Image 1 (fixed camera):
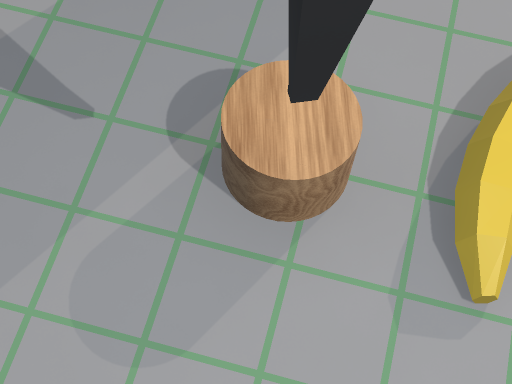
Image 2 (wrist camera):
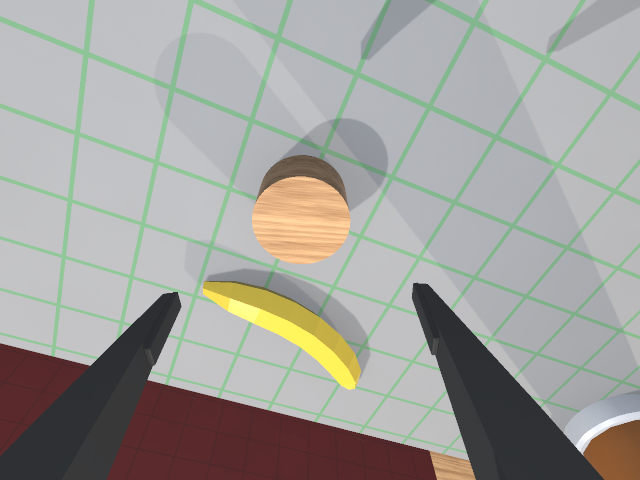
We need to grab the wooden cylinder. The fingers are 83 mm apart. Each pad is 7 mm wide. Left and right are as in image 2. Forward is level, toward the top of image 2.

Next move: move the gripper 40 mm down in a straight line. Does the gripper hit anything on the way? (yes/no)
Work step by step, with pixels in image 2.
Path of the gripper's tip: (295, 294) to (299, 238)
Height above the table: 113 mm to 73 mm
Nothing is in the way.
Answer: no
